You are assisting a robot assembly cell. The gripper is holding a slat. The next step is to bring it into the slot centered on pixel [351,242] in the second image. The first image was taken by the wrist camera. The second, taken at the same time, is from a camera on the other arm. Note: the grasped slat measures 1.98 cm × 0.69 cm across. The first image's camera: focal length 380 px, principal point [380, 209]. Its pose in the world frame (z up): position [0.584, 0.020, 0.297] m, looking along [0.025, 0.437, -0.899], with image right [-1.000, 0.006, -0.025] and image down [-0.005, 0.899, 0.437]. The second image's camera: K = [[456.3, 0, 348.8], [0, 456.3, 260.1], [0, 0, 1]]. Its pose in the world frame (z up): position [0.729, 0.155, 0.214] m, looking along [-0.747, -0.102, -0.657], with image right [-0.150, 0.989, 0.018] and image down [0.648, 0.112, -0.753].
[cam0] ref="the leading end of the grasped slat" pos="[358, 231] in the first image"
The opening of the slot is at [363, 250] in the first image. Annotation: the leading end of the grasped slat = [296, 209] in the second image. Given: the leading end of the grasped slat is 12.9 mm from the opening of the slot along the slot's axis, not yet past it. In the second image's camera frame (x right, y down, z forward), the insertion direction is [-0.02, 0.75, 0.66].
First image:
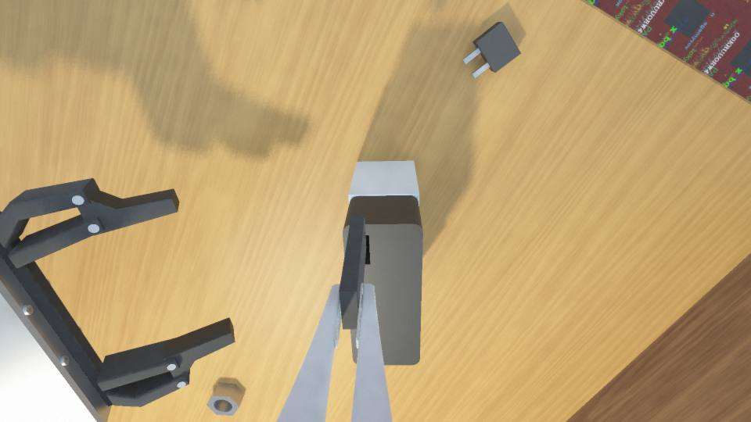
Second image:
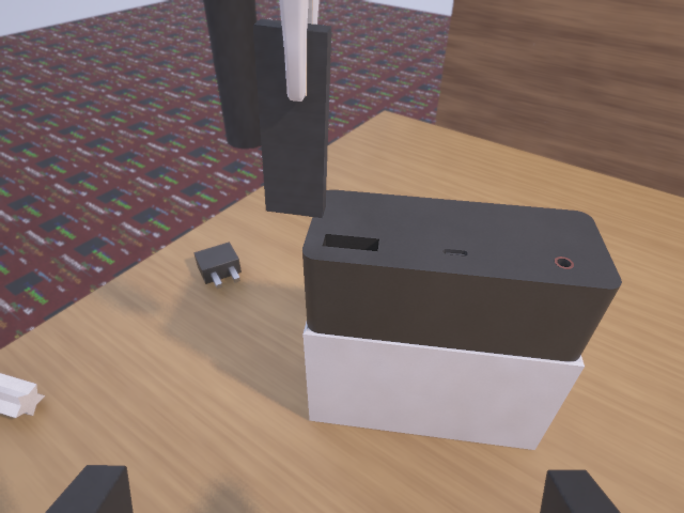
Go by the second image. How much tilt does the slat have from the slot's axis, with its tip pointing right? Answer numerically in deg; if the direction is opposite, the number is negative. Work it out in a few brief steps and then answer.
Tip at [296, 209]
30 mm back along its center line: [294, 128]
If it were straight, that would be at [290, 128]
The difference has a component of 4.4 px right
At about 3.27 px/mm, that's 4.4 / 3.27 = 1.3 mm
Its rear end leans asin(1.3 / 30) = 2° that way, so its tip points left
Answer: -2
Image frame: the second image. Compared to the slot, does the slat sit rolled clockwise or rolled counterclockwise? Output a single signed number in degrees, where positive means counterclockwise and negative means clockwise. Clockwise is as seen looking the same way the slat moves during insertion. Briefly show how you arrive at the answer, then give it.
Across its tip, its midline runs from [268, 205] to [324, 213]
Matched to the slot, that would run from [268, 205] to [324, 213]
So it's rolled about 0°
Answer: 0
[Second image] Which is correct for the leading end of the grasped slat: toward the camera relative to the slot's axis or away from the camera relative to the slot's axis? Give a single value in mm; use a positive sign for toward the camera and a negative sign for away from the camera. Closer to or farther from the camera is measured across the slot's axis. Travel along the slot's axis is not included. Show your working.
The second image: tip at [296, 209], slot at [351, 242]
The first image: tip at [358, 231], slot at [363, 250]
Let g be the gap along the axis, d the offset away from the second image's camera, and s the offset to the right in the second image
s ≈ -19.4 mm
In the second image it looks 11.0 mm out along the axis: 0.78 g + 0.63 d + 0.05 s = 11.0
In the first image it looks -3.5 mm across the axis (right is positive): 0.94 d + 0.33 s = -3.5
Solving: g = 12.9 mm, d = 3.1 mm
Answer: -3.1
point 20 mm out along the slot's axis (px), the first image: [360, 270]
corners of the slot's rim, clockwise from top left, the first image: [356, 235], [369, 235], [370, 264], [358, 264]
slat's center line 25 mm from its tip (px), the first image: [355, 259]
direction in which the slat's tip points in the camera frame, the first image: [0.01, -0.48, 0.88]
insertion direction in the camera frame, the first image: [0.02, -0.44, 0.90]
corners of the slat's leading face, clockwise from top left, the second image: [270, 200], [325, 207], [322, 218], [265, 211]
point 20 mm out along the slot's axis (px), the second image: [352, 196]
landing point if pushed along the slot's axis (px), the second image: [298, 238]
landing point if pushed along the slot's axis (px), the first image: [360, 220]
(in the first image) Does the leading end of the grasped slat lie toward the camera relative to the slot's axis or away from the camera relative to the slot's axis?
toward
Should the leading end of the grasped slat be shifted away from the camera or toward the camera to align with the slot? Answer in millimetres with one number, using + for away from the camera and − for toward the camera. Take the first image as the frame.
19.2
